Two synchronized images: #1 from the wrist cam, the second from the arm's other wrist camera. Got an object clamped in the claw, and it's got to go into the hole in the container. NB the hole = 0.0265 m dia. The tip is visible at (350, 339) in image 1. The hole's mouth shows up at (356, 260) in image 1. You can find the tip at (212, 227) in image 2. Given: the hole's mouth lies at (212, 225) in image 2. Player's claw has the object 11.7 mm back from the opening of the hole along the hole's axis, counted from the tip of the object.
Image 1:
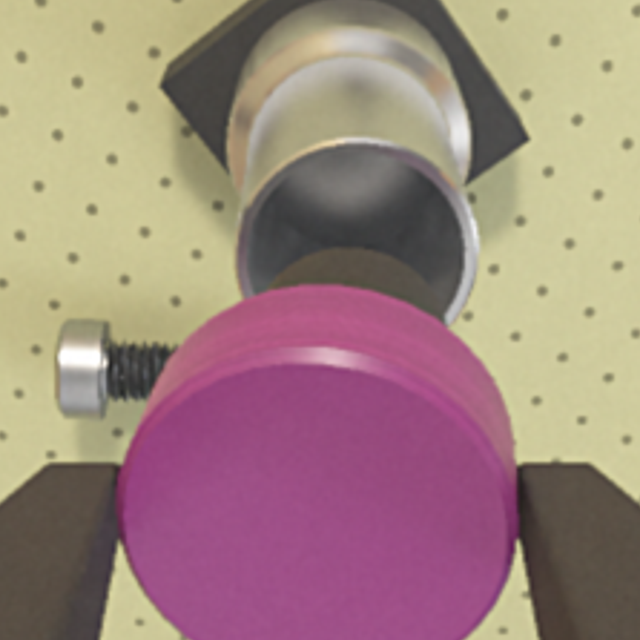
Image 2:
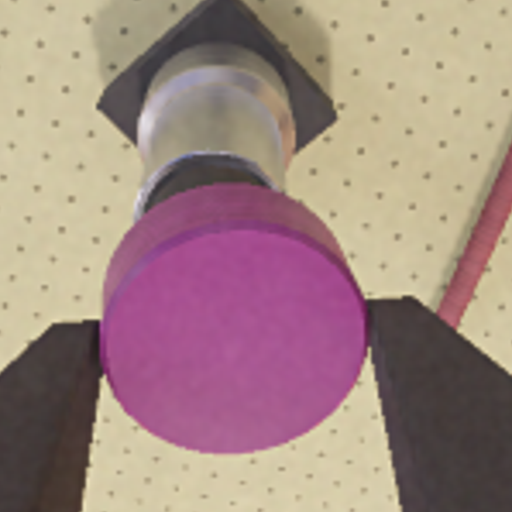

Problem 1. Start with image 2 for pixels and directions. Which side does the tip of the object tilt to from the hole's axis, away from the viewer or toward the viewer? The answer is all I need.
away
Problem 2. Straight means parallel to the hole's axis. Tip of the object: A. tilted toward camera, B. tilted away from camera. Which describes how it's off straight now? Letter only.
B
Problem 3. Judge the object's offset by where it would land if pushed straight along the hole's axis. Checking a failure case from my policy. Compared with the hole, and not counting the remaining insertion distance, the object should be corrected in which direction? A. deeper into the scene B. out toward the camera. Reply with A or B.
A
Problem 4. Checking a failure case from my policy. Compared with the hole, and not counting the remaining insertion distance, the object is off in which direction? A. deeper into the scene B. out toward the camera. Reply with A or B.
B
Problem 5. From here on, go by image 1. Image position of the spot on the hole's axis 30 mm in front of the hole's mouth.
(363, 365)
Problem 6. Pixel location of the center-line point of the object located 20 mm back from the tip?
(334, 422)
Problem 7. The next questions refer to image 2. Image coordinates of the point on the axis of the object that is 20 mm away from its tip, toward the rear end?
(222, 278)
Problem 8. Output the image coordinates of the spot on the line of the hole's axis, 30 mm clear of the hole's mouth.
(208, 307)
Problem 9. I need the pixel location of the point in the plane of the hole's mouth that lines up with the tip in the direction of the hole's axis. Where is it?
(213, 199)
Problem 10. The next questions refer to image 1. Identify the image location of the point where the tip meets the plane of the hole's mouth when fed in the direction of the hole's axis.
(348, 300)
